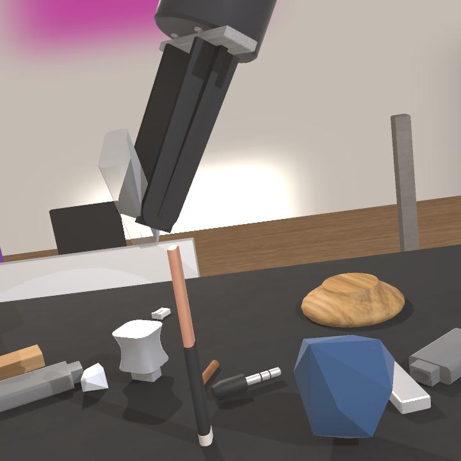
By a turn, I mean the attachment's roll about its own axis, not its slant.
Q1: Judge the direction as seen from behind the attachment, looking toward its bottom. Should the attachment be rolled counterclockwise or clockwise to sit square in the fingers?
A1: Counterclockwise
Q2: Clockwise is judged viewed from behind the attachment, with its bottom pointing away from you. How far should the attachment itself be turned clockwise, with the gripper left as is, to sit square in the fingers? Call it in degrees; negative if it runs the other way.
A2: -34
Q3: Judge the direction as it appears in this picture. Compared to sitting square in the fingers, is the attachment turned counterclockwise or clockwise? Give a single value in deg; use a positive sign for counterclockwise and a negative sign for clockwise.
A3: -34
